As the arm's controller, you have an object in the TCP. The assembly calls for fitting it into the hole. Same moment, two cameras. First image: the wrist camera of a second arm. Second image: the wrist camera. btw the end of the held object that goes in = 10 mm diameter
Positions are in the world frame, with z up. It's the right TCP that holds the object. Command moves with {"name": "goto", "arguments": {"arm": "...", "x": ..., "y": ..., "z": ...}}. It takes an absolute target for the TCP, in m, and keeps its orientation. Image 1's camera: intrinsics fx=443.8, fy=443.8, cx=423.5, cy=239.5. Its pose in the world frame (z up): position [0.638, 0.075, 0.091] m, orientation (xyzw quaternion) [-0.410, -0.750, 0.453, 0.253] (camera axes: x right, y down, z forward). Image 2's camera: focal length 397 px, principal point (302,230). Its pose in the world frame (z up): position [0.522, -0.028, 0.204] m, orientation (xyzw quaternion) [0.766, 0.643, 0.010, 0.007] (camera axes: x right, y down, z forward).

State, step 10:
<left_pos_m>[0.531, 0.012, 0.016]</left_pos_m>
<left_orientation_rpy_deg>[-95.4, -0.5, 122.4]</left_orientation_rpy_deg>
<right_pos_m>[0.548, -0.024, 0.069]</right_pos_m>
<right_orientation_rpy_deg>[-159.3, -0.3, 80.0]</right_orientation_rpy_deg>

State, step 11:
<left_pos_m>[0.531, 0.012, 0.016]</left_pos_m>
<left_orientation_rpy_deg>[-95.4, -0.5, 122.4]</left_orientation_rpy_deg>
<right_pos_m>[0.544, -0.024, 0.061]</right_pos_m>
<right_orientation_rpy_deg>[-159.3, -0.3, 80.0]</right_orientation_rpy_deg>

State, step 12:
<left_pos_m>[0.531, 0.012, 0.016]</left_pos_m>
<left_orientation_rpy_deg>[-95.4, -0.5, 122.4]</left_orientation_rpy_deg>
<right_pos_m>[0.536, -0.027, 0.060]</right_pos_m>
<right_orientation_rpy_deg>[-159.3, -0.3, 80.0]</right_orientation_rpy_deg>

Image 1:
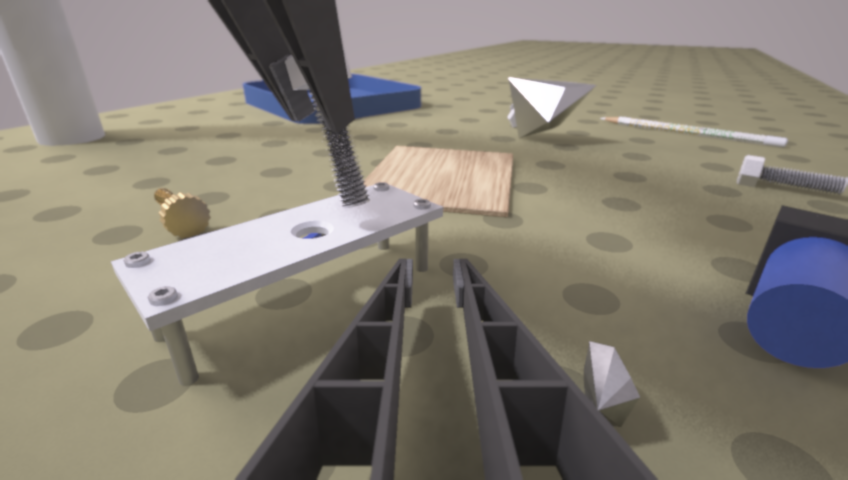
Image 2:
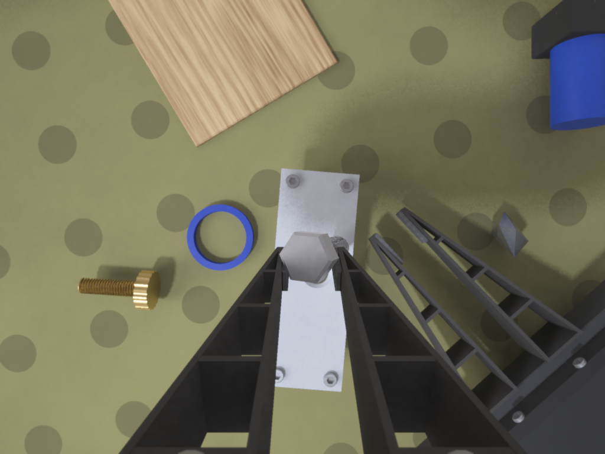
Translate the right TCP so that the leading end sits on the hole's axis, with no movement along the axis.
{"name": "goto", "arguments": {"arm": "right", "x": 0.546, "y": -0.038, "z": 0.060}}
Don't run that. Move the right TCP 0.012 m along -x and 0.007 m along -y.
{"name": "goto", "arguments": {"arm": "right", "x": 0.524, "y": -0.034, "z": 0.060}}
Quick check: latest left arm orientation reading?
[-95.4, -0.5, 122.4]
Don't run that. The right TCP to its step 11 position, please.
{"name": "goto", "arguments": {"arm": "right", "x": 0.544, "y": -0.024, "z": 0.061}}
